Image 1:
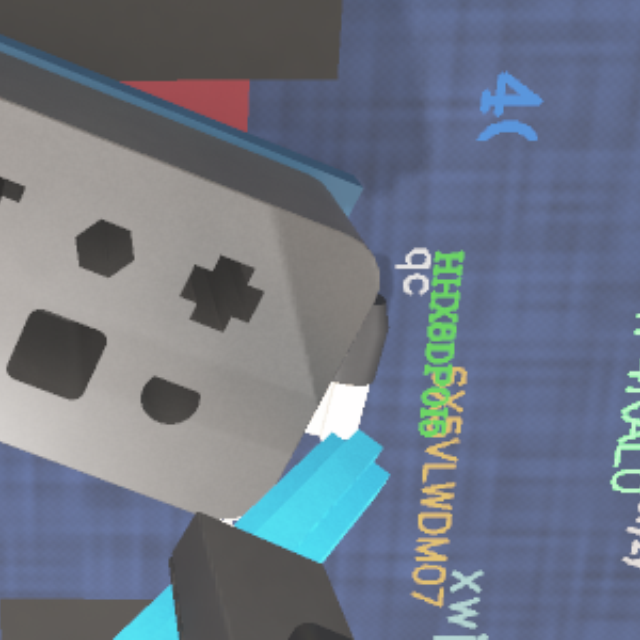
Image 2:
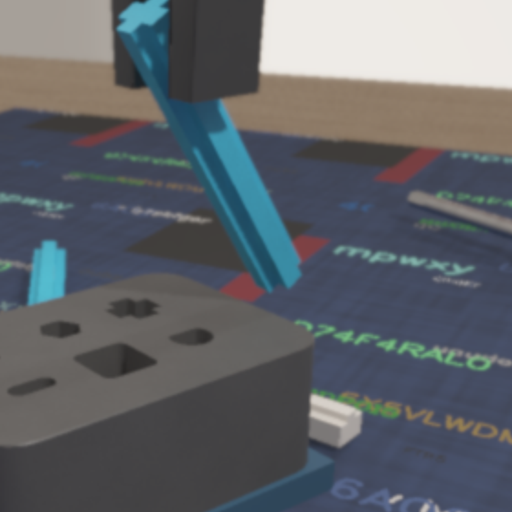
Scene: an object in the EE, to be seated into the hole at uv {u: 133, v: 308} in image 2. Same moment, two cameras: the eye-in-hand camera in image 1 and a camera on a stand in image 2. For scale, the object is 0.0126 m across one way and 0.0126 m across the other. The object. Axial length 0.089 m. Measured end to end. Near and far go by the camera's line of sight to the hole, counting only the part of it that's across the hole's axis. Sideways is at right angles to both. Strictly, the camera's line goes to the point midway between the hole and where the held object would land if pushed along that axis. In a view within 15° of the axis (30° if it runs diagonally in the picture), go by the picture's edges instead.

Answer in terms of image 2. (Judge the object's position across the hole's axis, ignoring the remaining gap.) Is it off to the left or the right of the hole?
right
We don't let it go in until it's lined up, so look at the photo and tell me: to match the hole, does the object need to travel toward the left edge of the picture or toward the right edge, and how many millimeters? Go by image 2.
Toward the left edge, 39.0 mm
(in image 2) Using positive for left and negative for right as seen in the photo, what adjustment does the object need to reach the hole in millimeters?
+39.0 mm
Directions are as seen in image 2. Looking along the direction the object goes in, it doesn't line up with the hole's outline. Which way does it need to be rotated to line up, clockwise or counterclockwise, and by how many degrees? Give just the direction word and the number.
counterclockwise 3
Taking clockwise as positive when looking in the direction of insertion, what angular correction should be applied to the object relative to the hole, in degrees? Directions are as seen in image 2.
-3°
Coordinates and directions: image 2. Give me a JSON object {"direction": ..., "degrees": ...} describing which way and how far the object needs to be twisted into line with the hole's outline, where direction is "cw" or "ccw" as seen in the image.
{"direction": "ccw", "degrees": 3}
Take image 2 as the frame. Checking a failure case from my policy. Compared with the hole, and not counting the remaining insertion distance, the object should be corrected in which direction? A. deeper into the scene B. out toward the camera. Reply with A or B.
B
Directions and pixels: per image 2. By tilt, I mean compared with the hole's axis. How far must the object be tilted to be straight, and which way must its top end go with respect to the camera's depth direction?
25 degrees, top end away from the camera
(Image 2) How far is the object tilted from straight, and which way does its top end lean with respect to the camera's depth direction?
25 degrees, top end toward the camera
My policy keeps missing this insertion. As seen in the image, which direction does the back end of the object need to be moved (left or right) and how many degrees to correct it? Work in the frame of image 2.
Right, 23 degrees
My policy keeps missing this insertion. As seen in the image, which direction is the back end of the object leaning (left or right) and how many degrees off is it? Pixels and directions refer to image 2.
Left, 23 degrees
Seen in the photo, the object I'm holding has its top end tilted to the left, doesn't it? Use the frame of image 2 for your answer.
Yes
